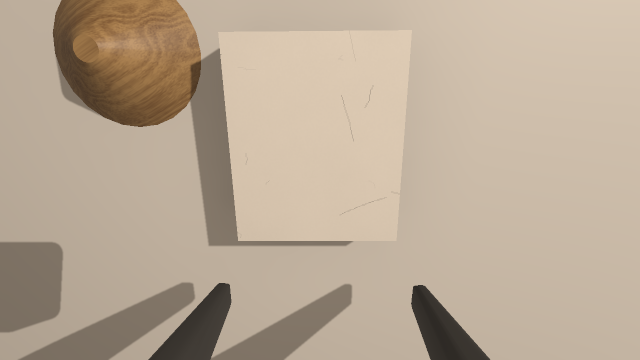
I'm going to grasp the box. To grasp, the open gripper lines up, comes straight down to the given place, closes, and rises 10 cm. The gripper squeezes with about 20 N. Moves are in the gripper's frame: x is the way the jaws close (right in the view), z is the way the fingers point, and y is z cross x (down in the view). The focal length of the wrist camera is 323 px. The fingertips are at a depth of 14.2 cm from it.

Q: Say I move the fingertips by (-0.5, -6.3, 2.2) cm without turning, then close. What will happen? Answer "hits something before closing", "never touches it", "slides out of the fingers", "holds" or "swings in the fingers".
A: holds

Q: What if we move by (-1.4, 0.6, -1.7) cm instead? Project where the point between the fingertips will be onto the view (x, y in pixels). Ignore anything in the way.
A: (284, 334)

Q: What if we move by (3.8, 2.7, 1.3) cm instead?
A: (396, 324)

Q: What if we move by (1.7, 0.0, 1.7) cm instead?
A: (356, 272)

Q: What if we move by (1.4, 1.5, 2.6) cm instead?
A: (347, 286)

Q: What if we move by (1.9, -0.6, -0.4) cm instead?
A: (365, 289)
